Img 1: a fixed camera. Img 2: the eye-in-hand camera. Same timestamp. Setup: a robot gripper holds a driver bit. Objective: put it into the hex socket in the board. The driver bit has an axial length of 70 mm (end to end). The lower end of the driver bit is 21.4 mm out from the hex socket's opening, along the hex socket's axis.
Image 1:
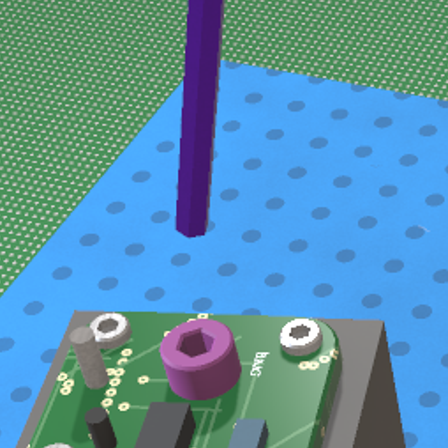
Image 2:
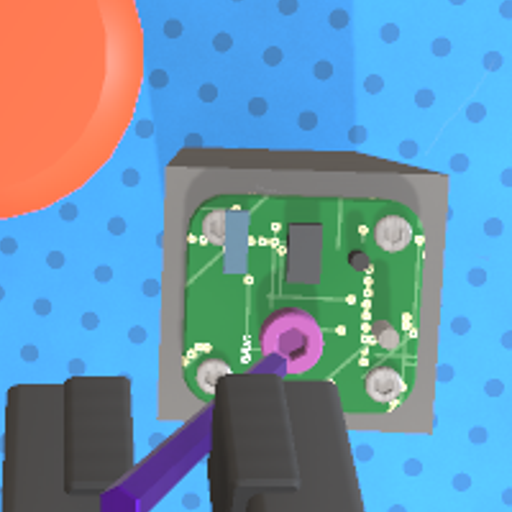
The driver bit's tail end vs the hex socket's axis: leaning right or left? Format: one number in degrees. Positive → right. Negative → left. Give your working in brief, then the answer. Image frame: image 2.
Tip at (274, 365)
50 mm back along its center line: (178, 453)
If it were straight, that would be at (299, 465)
The difference has a component of 120.8 px left
At about 9.55 px/mm, that's 120.8 / 9.55 = 12.6 mm
Its tail end leans asin(12.6 / 50) = 15° that way, so its tip points right
Answer: -15
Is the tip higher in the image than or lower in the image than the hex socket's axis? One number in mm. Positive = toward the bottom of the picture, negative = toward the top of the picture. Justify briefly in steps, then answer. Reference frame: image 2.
Tip at (274, 365), hex socket at (291, 343)
Gap along the axis ≈ 21.4 mm
Pushed straight in, it lands at (267, 338)
Its miss has a component of 4.7 px toward the top of the picture
Scale that way ≈ 6.02 px/mm
Offset = 4.7 / 6.02 = 0.8 mm
Answer: -0.8
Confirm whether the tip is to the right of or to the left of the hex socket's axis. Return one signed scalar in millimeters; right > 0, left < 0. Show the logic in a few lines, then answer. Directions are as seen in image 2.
Tip at (274, 365), hex socket at (291, 343)
Gap along the axis ≈ 21.4 mm
Pushed straight in, it lands at (267, 338)
Its miss has a component of 24.8 px left
Scale that way ≈ 6.19 px/mm
Offset = 24.8 / 6.19 = 4.0 mm
Answer: -4.0
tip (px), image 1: (191, 228)
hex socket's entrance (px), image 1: (196, 342)
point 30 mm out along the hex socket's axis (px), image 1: (147, 171)
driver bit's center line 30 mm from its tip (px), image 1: (204, 39)
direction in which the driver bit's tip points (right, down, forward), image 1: [-0.21, 0.67, 0.71]
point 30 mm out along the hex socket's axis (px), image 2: (306, 384)
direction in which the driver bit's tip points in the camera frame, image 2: [0.35, -0.12, 0.93]
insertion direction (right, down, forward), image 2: [0.11, -0.13, 0.99]
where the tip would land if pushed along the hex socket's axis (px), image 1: (223, 346)
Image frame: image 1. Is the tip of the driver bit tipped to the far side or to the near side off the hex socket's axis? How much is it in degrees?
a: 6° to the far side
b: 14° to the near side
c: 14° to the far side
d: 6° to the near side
a
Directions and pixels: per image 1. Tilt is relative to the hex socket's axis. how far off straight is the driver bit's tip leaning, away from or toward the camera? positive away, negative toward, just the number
+6°
